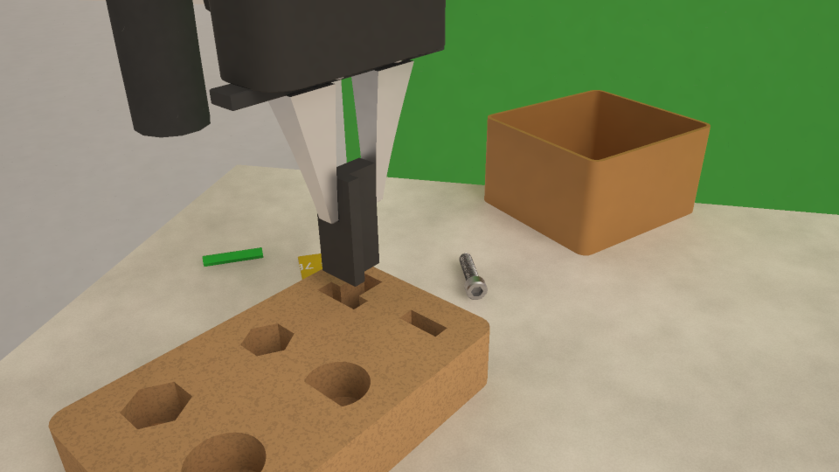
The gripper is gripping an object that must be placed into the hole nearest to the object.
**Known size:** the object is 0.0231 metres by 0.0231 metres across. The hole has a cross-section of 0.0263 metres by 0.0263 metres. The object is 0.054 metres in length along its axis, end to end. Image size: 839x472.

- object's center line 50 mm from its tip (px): (349, 175)
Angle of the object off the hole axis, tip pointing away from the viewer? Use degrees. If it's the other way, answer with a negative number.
0
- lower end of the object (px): (355, 268)
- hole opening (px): (354, 288)
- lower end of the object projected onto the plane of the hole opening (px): (357, 288)
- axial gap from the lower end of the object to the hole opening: 11 mm
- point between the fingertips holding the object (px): (352, 210)
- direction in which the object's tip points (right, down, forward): [0.01, 0.88, 0.48]
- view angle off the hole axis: 57°
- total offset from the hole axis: 1 mm
